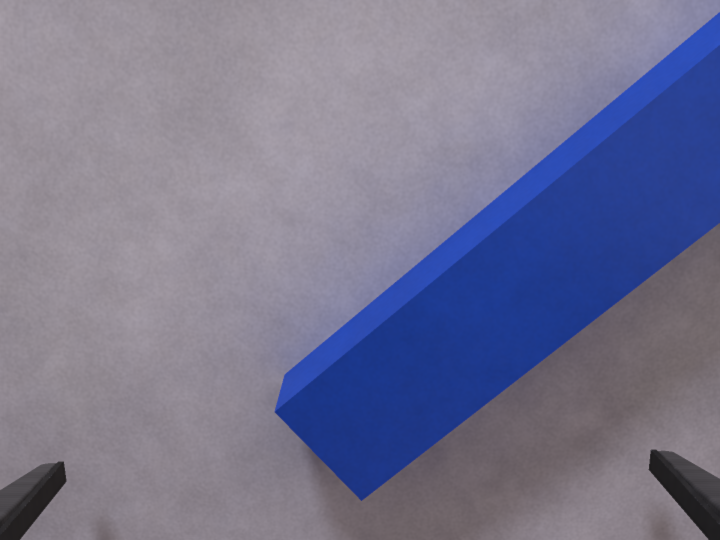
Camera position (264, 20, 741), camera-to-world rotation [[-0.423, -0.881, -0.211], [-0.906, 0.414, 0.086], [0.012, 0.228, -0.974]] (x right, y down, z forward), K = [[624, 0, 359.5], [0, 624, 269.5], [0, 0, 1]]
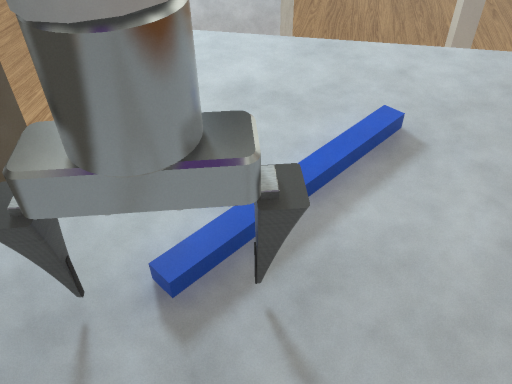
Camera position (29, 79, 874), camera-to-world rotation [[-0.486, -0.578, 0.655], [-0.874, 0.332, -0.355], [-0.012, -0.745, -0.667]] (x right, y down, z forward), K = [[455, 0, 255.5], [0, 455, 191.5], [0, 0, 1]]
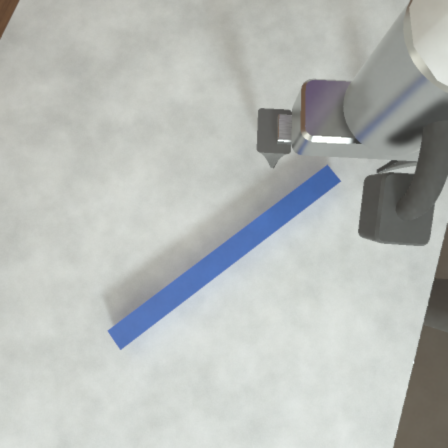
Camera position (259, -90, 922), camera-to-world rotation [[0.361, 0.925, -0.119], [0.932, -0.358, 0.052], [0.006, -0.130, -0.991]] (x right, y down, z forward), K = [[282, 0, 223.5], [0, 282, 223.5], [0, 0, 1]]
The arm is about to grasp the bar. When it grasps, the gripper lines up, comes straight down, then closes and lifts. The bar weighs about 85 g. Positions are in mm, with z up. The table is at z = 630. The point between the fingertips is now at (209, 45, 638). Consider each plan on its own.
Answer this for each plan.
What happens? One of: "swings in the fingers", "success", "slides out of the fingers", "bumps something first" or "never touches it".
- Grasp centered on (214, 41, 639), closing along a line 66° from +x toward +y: slides out of the fingers
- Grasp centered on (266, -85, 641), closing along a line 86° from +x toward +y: bumps something first
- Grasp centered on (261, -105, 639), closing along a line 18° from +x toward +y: success
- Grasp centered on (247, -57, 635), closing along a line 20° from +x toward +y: success
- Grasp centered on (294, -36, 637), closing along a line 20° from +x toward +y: bumps something first
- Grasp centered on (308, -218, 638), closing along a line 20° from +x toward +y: never touches it
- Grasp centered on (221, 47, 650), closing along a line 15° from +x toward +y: never touches it
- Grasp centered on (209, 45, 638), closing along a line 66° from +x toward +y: slides out of the fingers
